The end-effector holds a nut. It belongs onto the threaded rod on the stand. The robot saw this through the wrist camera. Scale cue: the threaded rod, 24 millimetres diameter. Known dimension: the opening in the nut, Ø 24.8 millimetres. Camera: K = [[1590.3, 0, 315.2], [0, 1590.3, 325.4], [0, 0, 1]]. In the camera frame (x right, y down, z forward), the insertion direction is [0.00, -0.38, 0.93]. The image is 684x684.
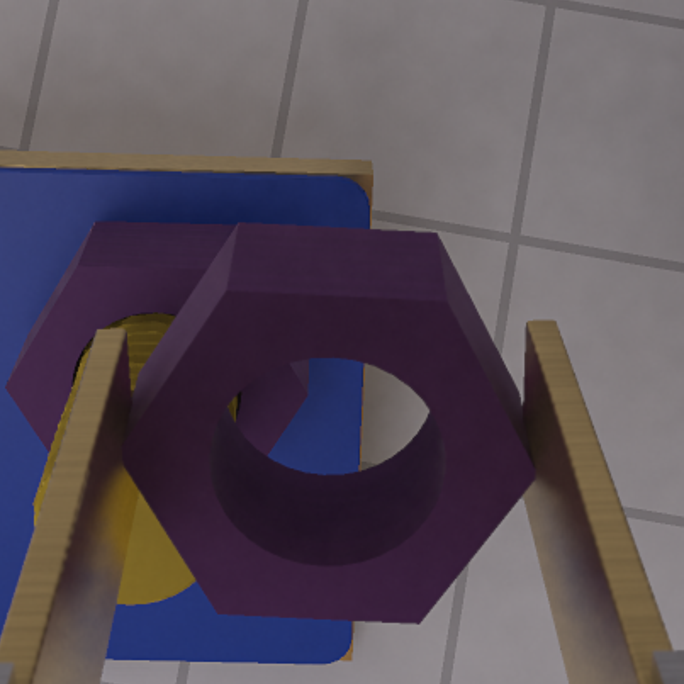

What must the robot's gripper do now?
Shift the nut 2.21 cm left and 2.36 cm away from the camera. Then slide it straight on.

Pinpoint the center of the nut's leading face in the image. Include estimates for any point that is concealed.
x=329, y=381

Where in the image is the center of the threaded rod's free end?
x=126, y=527

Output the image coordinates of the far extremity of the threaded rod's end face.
x=120, y=602

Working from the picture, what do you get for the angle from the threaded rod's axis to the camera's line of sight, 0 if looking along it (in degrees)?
30

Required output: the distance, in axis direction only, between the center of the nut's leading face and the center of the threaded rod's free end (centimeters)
0.23

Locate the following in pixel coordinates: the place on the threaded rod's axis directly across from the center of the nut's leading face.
x=124, y=536

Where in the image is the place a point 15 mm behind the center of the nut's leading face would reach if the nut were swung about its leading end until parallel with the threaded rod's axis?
x=330, y=438

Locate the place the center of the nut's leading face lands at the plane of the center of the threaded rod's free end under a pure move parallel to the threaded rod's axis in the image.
x=329, y=373
